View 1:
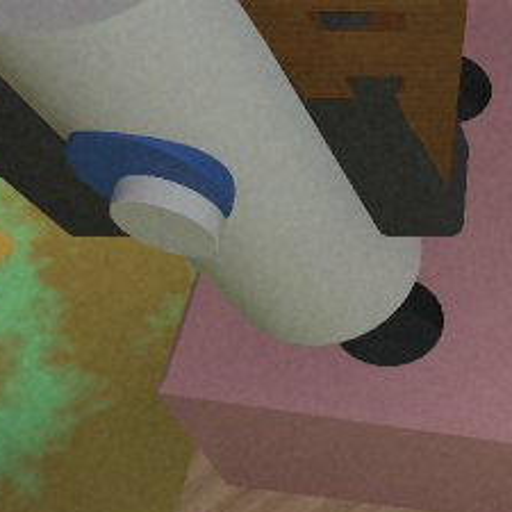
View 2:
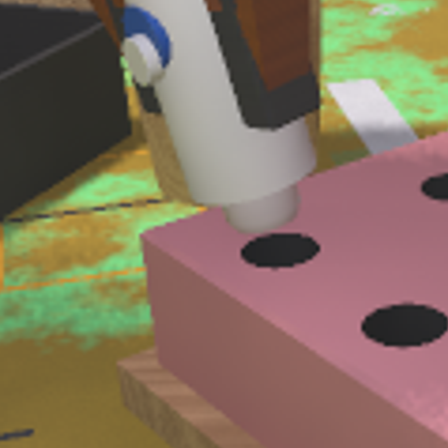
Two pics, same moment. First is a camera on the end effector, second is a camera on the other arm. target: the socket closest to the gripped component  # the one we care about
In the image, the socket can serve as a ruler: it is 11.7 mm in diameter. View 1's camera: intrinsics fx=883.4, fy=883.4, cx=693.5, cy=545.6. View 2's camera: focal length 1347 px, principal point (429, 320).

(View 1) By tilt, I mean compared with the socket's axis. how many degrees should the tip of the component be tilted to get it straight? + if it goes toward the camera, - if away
+3°
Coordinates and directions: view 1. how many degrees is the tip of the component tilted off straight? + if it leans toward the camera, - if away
-3°
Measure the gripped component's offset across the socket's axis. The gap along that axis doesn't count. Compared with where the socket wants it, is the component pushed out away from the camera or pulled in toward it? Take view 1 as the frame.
Pushed out
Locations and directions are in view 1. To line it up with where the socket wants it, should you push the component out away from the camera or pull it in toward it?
Pull in
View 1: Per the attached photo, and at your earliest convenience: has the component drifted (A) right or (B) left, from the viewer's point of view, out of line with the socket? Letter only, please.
B
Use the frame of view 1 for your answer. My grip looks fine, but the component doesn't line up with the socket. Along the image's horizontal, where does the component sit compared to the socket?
To the left of it.
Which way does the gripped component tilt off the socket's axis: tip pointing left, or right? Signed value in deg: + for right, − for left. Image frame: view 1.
+12
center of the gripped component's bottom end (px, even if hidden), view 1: (350, 291)
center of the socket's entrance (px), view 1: (388, 319)
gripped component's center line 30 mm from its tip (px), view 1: (190, 75)
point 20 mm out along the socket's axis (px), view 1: (354, 186)
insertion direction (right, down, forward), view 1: [-0.17, 0.34, 0.92]
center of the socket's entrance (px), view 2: (280, 250)
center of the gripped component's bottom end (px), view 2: (266, 219)
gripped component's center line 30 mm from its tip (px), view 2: (205, 23)
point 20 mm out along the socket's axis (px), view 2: (268, 121)
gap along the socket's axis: 0.37 cm
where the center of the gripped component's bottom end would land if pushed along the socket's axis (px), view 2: (269, 242)
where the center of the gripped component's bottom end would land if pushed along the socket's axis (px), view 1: (356, 312)
